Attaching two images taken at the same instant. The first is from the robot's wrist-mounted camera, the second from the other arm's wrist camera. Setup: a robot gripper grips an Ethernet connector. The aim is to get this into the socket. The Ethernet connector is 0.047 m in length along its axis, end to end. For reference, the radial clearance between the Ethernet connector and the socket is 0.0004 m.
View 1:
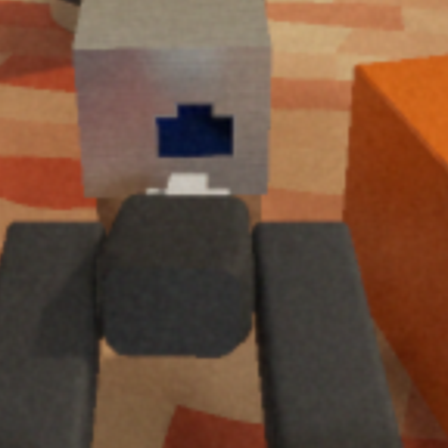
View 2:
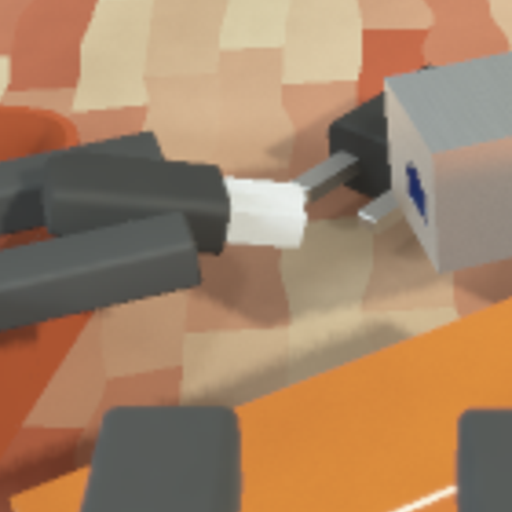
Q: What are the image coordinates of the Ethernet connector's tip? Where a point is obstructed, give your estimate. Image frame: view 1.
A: [188, 211]
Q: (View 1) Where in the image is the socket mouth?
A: [195, 136]
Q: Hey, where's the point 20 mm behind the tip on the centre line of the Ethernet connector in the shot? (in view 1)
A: [182, 247]
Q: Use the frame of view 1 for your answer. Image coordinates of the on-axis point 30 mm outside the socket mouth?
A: [198, 235]
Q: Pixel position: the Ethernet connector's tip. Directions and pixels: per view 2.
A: [297, 216]
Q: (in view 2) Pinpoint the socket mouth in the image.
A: [416, 193]
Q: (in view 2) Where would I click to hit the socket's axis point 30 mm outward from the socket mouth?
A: [265, 227]
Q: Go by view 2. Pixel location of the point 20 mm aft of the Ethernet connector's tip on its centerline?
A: [194, 207]
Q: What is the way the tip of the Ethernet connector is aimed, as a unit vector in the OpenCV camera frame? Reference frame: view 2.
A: [0.94, 0.02, 0.34]
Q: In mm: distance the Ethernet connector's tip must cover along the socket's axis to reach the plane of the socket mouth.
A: 23 mm
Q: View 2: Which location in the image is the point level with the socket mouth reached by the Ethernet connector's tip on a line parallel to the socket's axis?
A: [414, 190]
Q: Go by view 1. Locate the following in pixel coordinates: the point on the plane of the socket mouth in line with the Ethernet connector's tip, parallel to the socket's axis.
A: [187, 137]
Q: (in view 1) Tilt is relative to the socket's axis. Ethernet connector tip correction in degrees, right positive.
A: -2
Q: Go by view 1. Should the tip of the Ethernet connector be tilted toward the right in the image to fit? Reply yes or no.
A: no
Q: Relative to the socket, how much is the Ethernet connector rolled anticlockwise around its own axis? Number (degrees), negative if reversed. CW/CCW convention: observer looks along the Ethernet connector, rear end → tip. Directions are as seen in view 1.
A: -1
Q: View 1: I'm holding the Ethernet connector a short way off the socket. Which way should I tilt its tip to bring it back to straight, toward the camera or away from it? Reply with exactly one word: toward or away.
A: toward
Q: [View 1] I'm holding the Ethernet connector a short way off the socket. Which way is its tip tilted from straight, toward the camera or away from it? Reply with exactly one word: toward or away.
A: away
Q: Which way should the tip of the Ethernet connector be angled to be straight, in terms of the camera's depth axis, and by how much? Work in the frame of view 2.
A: Toward the camera, 8°
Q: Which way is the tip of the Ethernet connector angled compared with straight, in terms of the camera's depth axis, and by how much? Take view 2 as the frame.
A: Away from the camera, 8°
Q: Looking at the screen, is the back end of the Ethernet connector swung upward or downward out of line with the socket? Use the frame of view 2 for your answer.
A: upward
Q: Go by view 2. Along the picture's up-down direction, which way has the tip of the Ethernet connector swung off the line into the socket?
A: Downward
